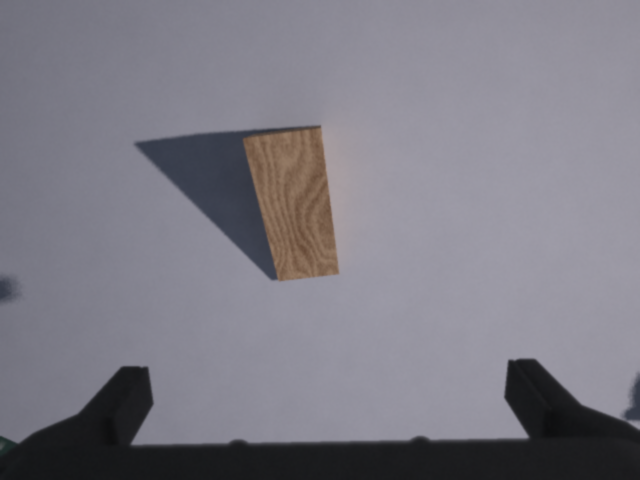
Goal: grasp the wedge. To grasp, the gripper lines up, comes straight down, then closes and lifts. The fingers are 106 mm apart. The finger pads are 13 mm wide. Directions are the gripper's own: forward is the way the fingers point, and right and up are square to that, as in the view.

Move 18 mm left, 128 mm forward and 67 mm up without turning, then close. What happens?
It's held firmly, and lifts cleanly.

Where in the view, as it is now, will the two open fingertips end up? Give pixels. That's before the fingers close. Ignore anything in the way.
(188, 133) and (387, 129)

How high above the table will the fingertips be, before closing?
17 mm

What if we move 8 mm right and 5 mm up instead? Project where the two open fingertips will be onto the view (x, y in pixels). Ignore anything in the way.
(177, 370) and (535, 363)

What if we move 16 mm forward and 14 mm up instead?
(163, 317) and (490, 311)

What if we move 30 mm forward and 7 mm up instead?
(179, 318) and (473, 312)
